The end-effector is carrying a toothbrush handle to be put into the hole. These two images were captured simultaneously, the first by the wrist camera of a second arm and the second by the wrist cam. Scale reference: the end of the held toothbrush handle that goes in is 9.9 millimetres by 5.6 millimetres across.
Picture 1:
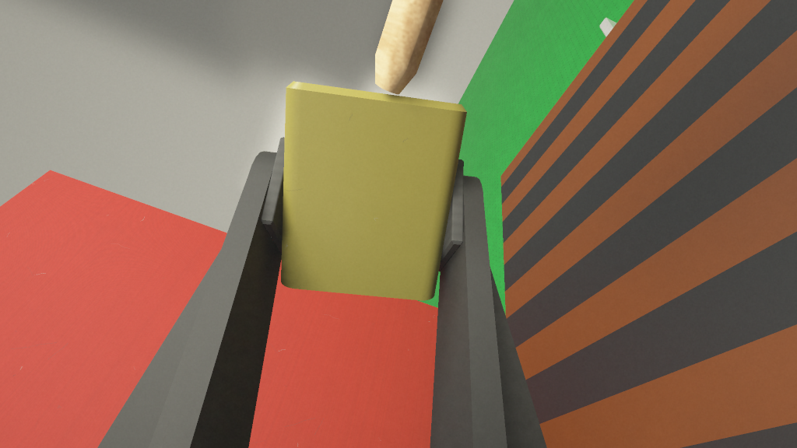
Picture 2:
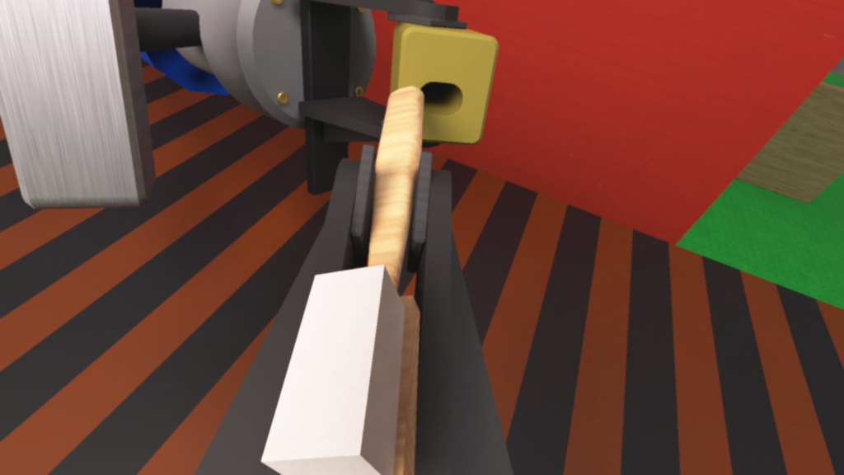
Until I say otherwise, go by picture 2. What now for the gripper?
Swing the toothbrush handle's rear end 8° right and 12° up in the image, pivoting on its leading end. Roll it 21° clockwise, as seen from its rear end. Move the toothbrush handle 9.7 mm right and 1.9 mm down in the image. Then guide it straight in.

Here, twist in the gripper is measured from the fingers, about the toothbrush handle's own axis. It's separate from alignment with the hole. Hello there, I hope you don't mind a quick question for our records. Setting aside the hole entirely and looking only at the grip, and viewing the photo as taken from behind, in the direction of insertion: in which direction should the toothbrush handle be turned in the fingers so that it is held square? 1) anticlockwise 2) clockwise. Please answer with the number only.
2

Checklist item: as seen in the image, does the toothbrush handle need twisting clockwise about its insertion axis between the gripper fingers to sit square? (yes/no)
Yes
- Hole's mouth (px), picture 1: (390, 94)
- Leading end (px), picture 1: (386, 88)
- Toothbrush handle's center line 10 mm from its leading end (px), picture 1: (408, 25)
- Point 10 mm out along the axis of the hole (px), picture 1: (397, 37)
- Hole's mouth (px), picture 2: (440, 98)
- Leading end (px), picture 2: (407, 93)
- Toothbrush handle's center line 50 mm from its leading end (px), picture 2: (392, 206)
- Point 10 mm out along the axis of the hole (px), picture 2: (446, 106)
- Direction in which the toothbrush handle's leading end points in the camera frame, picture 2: [0.02, -0.69, 0.72]
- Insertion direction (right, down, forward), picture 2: [-0.13, -0.52, 0.85]
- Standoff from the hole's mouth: 0.8 mm
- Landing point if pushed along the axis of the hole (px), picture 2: (406, 92)
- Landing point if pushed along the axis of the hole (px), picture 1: (386, 94)
